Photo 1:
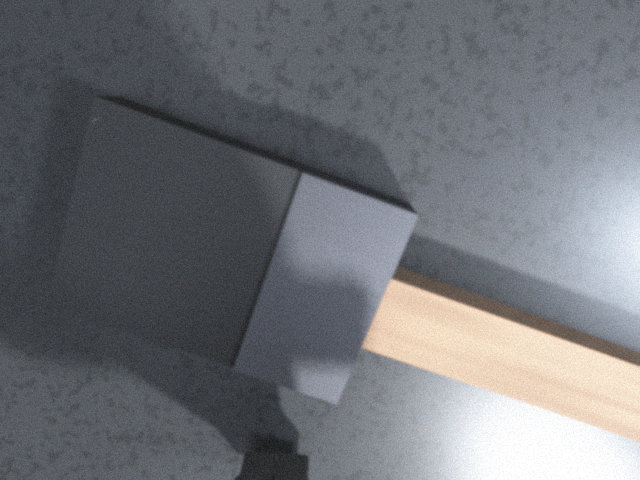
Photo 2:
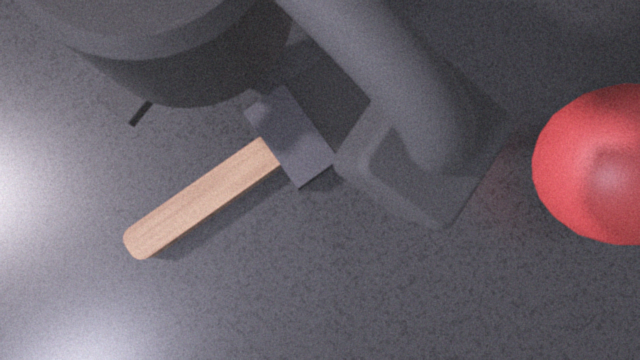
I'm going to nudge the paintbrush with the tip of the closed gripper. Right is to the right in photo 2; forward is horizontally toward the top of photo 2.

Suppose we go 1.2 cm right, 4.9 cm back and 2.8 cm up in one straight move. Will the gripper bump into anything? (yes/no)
no
